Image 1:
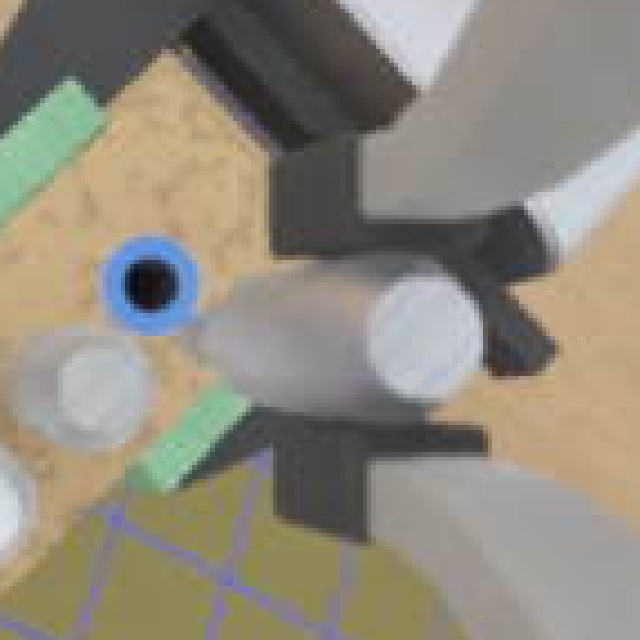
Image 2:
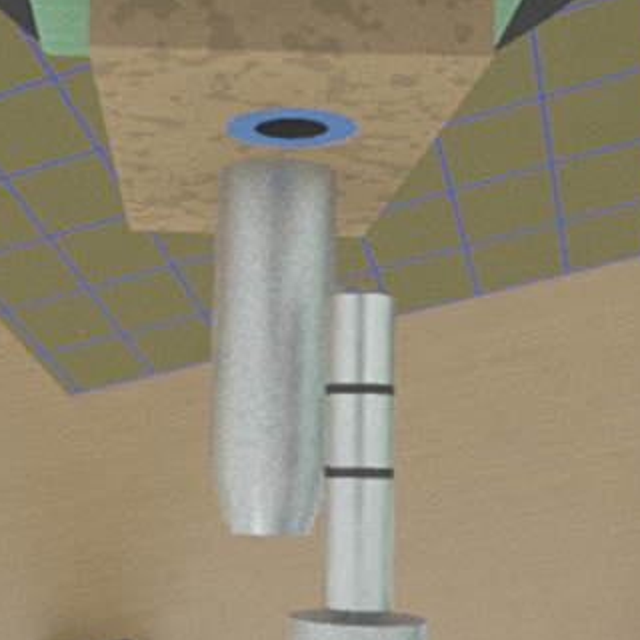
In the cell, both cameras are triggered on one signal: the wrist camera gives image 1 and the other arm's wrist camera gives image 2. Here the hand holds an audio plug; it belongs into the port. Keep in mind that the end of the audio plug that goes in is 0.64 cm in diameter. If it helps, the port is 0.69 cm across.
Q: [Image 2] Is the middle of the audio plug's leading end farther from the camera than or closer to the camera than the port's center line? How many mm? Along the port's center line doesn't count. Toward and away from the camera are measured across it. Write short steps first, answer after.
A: Leading end at [360, 288], port at [291, 128]
Gap along the axis ≈ 14.4 mm
Pushed straight in, it lands at [362, 137]
Its miss has a component of 9.3 px farther from the camera
Scale that way ≈ 3.11 px/mm
Offset = 9.3 / 3.11 = 3.0 mm
Final answer: farther, 3.0 mm
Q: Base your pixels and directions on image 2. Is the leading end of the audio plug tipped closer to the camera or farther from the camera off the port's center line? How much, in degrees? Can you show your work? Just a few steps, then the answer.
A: If it were straight, the audio plug would be seen about 81° from end-on
It's seen about 81° from end-on
Its rear end leans 81 - 81 = 0°
Final answer: 0°
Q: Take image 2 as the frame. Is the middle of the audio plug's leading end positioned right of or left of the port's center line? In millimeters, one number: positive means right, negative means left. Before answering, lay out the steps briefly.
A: Leading end at [360, 288], port at [291, 128]
Gap along the axis ≈ 14.4 mm
Pushed straight in, it lands at [362, 137]
Its miss has a component of 71.3 px right
Scale that way ≈ 10.83 px/mm
Offset = 71.3 / 10.83 = 6.6 mm
Final answer: 6.6
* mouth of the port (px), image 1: [151, 284]
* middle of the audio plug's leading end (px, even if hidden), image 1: [203, 338]
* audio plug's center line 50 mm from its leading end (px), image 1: [343, 338]
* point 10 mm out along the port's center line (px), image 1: [167, 281]
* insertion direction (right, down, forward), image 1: [-0.17, 0.02, 0.99]
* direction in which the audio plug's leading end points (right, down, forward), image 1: [-0.17, 0.01, 0.99]
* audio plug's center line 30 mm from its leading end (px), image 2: [357, 617]
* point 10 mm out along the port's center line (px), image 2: [289, 235]
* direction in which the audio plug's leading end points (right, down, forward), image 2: [0.02, -0.99, 0.10]
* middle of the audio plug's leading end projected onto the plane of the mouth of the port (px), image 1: [177, 339]
